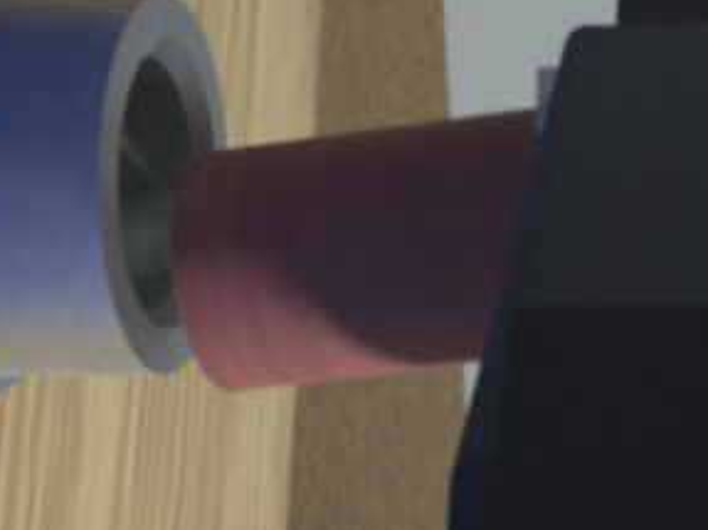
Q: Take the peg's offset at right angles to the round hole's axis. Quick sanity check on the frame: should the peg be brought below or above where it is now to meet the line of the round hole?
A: Above

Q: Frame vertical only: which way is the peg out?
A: Toward the bottom

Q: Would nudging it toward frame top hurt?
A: No

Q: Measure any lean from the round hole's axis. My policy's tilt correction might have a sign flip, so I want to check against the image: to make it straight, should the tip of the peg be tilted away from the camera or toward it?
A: The tip should be tilted toward the camera.

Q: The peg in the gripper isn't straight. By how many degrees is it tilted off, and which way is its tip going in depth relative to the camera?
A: 4°, tip away from the camera

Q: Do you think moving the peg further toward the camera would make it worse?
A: No

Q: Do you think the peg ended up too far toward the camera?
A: No

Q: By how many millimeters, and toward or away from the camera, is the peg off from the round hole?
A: 4 mm away from the camera.

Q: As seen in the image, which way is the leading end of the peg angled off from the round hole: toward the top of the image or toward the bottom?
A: bottom

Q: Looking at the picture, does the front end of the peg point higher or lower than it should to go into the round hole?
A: lower

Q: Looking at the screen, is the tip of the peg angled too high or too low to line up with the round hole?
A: Too low
